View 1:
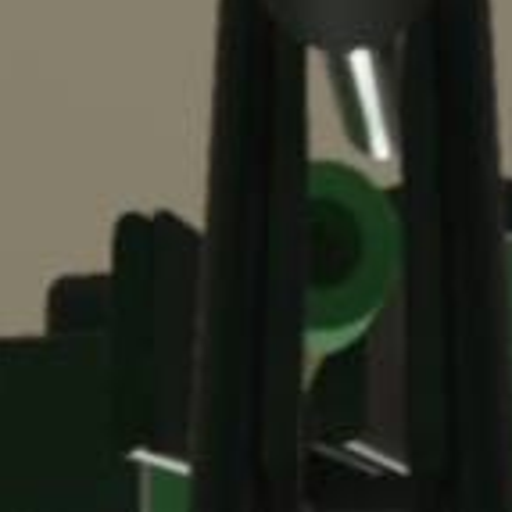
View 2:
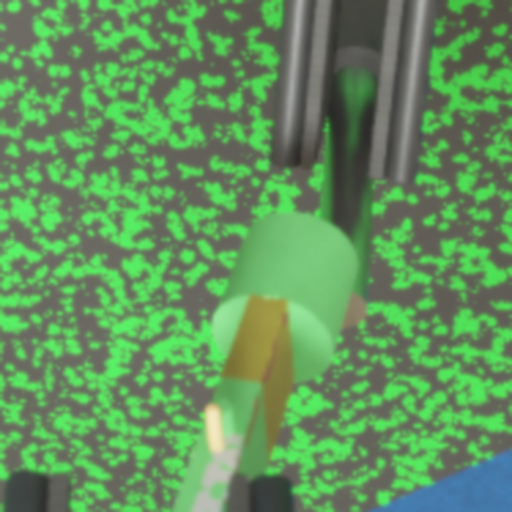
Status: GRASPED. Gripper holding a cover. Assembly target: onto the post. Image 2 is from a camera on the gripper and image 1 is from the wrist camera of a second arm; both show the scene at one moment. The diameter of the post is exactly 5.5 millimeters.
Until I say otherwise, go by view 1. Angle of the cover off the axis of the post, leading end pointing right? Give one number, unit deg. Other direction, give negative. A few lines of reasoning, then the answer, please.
Leading end at (320, 242)
10 mm back along its center line: (309, 269)
If it were straight, that would be at (331, 268)
The difference has a component of 21.7 px left
At about 13.88 px/mm, that's 21.7 / 13.88 = 1.6 mm
Its back end leans asin(1.6 / 10) = 9° that way, so its leading end points right
Final answer: 9

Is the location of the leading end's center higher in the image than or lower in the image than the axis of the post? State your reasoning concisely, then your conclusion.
Leading end at (320, 242), post at (379, 116)
Gap along the axis ≈ 1.0 mm
Pushed straight on, it lands at (319, 240)
Its miss has a component of 122.8 px down in the image
Scale that way ≈ 15.33 px/mm
Offset = 122.8 / 15.33 = 8.0 mm
Final answer: lower

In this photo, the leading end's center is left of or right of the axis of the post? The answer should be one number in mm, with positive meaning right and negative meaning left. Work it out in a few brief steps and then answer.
Leading end at (320, 242), post at (379, 116)
Gap along the axis ≈ 1.0 mm
Pushed straight on, it lands at (319, 240)
Its miss has a component of 59.6 px left
Scale that way ≈ 14.62 px/mm
Offset = 59.6 / 14.62 = 4.1 mm
Final answer: -4.1

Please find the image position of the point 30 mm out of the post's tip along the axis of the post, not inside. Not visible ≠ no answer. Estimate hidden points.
(398, 202)

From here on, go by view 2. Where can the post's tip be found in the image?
(339, 308)

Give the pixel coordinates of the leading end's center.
(300, 254)

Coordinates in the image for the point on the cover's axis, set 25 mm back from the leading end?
(231, 462)

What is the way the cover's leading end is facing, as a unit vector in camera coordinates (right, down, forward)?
[0.29, -0.60, 0.74]

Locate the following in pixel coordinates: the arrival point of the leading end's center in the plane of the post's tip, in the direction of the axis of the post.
(301, 246)
